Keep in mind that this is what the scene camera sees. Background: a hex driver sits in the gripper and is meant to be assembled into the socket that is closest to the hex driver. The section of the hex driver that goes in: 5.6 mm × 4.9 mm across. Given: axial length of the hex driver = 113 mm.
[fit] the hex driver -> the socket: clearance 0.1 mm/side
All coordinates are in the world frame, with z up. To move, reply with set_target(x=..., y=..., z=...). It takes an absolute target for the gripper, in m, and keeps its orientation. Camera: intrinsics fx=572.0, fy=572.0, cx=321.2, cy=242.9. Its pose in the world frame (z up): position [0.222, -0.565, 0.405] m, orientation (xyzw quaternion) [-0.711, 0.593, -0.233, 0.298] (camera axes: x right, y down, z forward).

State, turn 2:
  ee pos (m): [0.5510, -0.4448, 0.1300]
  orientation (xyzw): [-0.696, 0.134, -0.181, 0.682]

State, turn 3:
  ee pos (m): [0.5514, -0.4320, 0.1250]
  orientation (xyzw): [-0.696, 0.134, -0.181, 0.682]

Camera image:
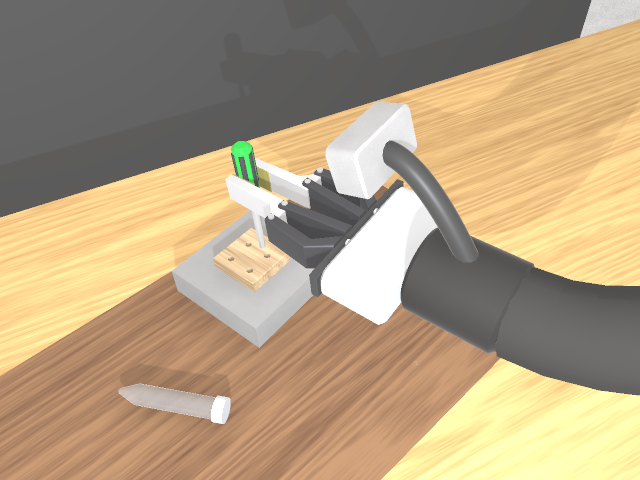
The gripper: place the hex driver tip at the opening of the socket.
set_target(x=0.5498, y=-0.4357, z=0.1160)
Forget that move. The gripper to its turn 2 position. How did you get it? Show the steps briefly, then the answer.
Now at [0.5514, -0.4320, 0.1250]
Move by [-0.0004, -0.0128, 0.0050]
x: 0.5514 - 0.0004 = 0.5510
y: -0.4320 - 0.0128 = -0.4448
z: 0.1250 + 0.0050 = 0.1300
Answer: set_target(x=0.5510, y=-0.4448, z=0.1300)
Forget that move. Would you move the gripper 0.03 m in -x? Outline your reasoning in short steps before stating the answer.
Now at [0.5514, -0.4320, 0.1250]
Move by [-0.0300, 0.0000, 0.0000]
x: 0.5514 - 0.0300 = 0.5214
y: -0.4320 + 0.0000 = -0.4320
z: 0.1250 + 0.0000 = 0.1250
Answer: set_target(x=0.5214, y=-0.4320, z=0.1250)
